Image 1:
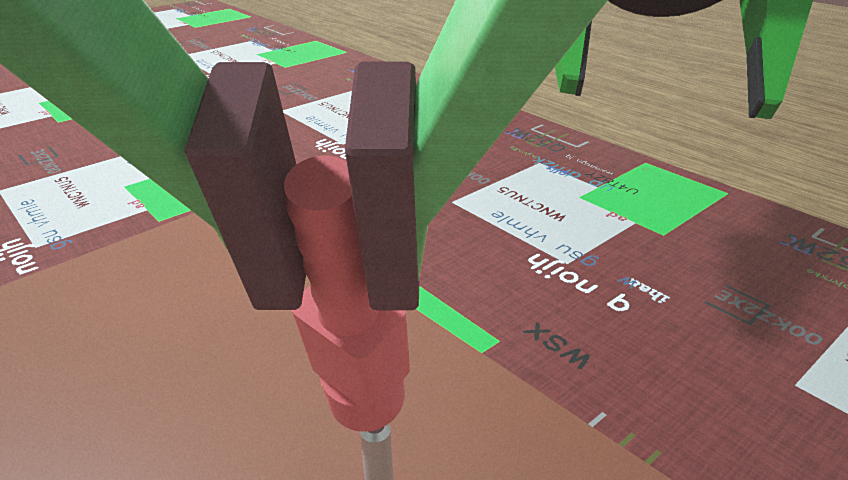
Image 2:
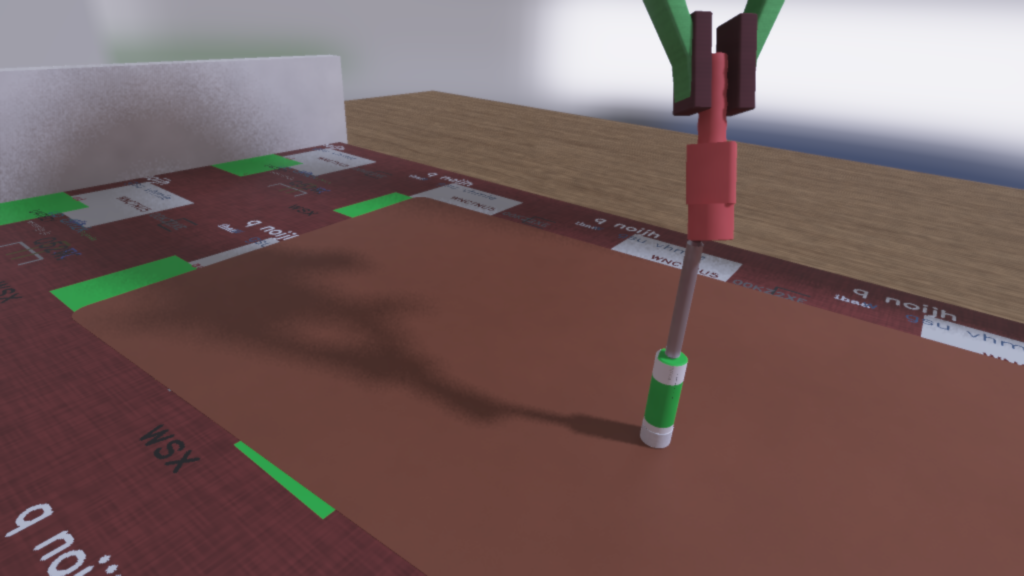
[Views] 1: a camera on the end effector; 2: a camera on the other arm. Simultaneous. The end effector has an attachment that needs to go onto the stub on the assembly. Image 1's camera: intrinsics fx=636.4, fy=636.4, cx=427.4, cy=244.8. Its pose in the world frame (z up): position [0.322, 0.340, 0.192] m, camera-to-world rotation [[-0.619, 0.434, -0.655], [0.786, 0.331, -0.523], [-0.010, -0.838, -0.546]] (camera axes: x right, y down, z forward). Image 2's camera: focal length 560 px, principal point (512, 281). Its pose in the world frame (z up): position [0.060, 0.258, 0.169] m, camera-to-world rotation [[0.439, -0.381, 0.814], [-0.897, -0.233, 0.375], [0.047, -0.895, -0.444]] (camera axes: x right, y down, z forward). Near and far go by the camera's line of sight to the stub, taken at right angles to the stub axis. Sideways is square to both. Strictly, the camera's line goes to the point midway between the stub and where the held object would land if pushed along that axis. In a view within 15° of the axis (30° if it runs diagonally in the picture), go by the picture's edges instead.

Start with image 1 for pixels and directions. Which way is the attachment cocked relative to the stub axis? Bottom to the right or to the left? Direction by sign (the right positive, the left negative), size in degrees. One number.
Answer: 3
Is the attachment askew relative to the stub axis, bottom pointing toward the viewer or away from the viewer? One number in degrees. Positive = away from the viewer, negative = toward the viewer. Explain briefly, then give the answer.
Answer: If it were straight, the attachment would be seen about 44° from end-on
It's seen about 24° from end-on
Its top leans 44 - 24 = 20° toward the viewer, so its bottom points away from the viewer
So: 20
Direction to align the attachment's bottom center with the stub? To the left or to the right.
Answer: right
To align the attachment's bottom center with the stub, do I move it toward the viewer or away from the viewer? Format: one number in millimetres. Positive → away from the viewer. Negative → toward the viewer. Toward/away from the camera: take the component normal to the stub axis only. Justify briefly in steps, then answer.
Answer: Image 1: bottom at (366, 394), stub at (375, 426)
Image 2: bottom at (710, 239), stub at (695, 240)
Let g be the gap along the axis, d the offset away from image 1's camera, and s the offset to the right in image 1
s ≈ -1.1 mm
In image 1 it looks 6.2 mm out along the axis: 0.66 g + 0.75 d = 6.2
In image 2 it looks 1.2 mm out along the axis: 0.94 g - 0.26 d - 0.22 s = 1.2
Solving: g = 2.7 mm, d = 5.9 mm
So: -5.9
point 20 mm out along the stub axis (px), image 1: (368, 349)
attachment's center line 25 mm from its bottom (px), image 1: (353, 333)
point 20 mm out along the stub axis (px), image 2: (706, 187)
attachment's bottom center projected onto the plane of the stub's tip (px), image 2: (708, 246)
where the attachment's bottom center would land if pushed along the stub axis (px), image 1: (367, 404)
